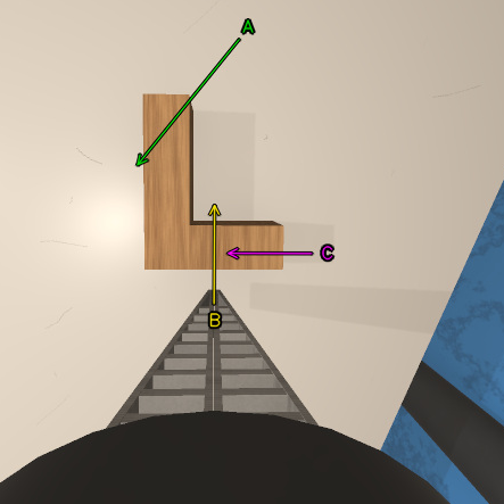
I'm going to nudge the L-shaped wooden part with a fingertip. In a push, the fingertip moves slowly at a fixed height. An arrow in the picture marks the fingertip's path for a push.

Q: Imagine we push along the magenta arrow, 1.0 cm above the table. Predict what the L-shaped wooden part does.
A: It slides, and turns clockwise by about 15° (seen from above).

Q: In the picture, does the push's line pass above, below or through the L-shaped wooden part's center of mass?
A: Below it

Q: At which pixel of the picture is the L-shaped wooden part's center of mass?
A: (193, 205)

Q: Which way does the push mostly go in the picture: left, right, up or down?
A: left

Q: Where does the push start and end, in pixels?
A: From (311, 253) to (228, 253)
